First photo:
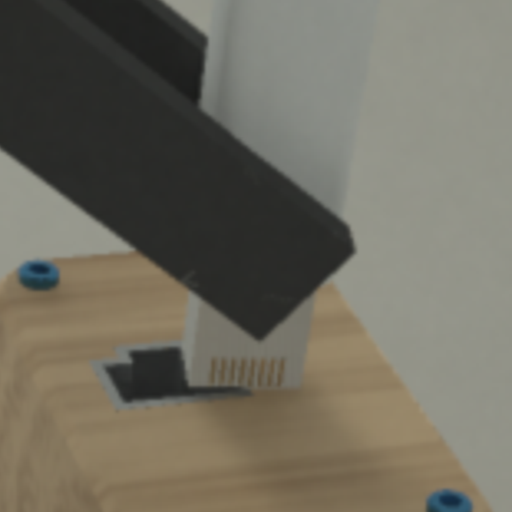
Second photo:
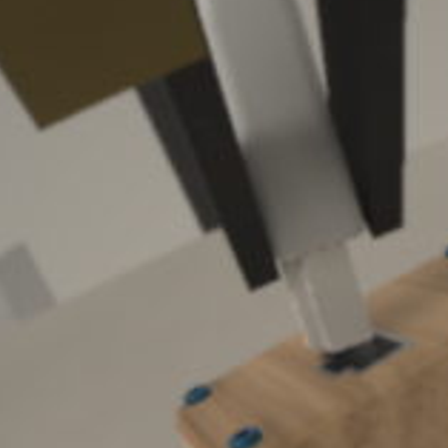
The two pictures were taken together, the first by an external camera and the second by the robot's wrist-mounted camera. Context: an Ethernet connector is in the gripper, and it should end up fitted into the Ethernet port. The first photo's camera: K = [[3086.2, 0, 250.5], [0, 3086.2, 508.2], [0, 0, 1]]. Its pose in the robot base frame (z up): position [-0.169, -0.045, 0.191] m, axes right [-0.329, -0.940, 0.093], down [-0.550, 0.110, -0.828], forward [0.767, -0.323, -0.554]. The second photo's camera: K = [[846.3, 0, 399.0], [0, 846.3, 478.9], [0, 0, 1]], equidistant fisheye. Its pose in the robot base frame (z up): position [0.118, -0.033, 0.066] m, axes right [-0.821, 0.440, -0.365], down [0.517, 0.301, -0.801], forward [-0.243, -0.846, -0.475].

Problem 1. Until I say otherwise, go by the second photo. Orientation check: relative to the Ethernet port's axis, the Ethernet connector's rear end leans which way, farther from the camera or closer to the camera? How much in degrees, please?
1.2° farther
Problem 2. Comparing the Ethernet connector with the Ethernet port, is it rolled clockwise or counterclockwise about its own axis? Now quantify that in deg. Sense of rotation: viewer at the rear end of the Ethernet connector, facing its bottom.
11.9° clockwise
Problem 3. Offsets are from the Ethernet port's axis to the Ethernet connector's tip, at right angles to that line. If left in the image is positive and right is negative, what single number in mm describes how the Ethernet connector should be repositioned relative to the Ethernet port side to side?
-1.7 mm
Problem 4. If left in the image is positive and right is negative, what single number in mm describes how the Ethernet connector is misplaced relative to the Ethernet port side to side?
+1.7 mm
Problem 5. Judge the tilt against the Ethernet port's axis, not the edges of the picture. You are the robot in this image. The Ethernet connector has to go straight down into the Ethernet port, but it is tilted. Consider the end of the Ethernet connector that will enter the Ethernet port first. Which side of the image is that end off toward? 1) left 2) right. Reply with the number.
1
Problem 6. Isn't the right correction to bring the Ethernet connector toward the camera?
Yes
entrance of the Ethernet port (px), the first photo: [170, 378]
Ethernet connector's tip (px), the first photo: [240, 369]
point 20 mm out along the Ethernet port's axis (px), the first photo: [186, 206]
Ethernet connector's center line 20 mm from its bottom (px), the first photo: [264, 210]
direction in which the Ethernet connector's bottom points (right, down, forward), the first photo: [-0.12, 0.76, 0.64]
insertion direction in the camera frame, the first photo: [-0.09, 0.83, 0.55]
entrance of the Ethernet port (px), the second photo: [363, 350]
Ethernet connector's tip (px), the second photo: [344, 337]
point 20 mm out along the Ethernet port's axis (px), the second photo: [306, 222]
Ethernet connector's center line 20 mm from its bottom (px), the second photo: [305, 210]
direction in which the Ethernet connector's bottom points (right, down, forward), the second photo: [0.26, 0.85, 0.45]
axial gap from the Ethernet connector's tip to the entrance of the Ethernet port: 0.06 cm
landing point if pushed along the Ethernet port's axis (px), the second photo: [346, 340]
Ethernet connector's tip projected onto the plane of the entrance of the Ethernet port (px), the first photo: [240, 373]
